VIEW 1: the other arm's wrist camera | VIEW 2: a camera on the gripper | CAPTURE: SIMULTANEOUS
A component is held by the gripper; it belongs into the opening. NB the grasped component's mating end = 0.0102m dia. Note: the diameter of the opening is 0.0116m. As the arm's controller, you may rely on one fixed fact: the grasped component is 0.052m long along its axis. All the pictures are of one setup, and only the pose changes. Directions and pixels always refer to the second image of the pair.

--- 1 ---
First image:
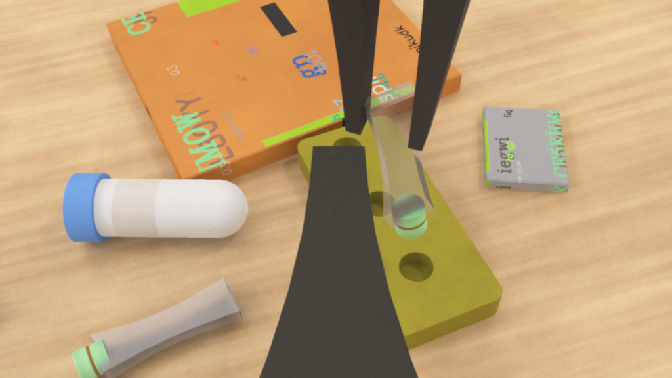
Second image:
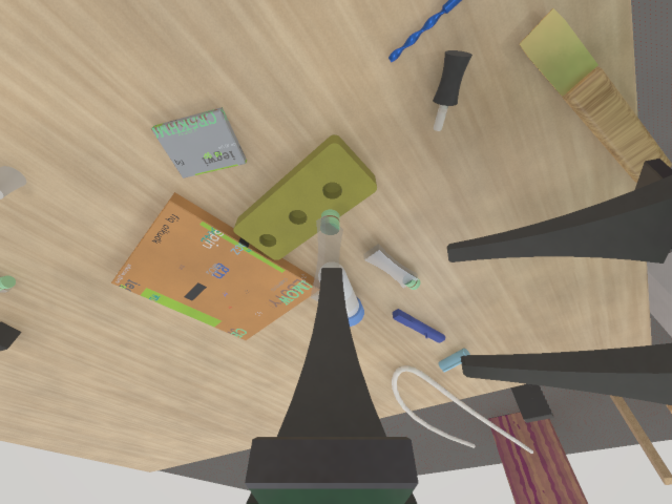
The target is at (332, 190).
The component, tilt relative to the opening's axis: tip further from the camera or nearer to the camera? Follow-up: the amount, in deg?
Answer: nearer, 10°

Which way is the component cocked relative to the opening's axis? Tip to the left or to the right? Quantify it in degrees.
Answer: right, 1°

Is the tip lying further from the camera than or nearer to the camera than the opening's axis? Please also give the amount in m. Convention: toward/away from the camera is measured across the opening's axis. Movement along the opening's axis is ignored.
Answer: further, 0.003 m
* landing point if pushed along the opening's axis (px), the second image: (330, 195)
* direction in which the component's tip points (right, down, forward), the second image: [0.03, -0.81, 0.59]

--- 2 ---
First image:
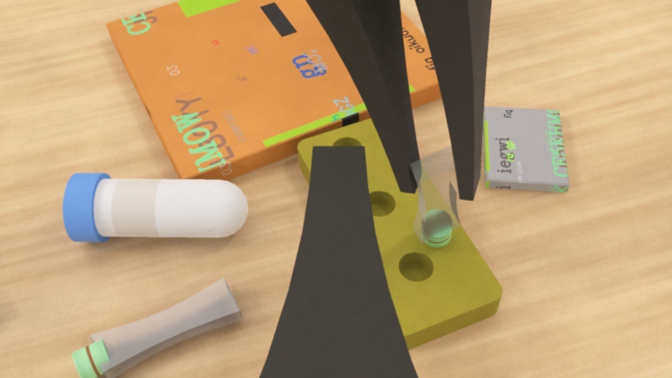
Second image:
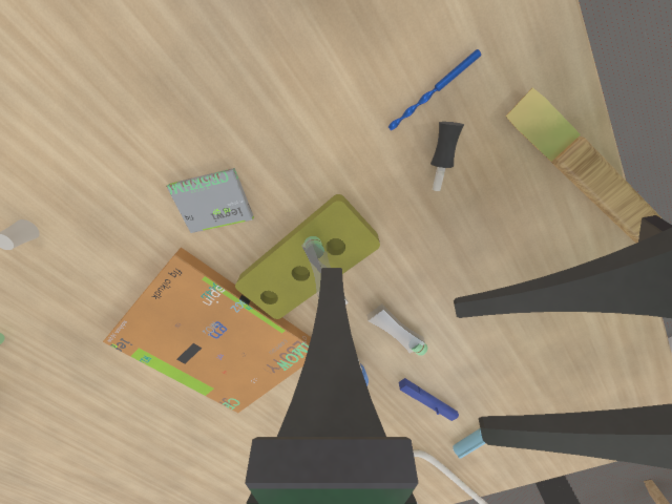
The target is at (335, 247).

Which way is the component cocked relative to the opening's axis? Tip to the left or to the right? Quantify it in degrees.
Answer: left, 15°

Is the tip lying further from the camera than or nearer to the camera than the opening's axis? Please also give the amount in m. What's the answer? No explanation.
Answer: nearer, 0.002 m
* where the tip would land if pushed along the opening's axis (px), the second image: (312, 241)
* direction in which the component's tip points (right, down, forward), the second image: [-0.23, -0.50, 0.83]
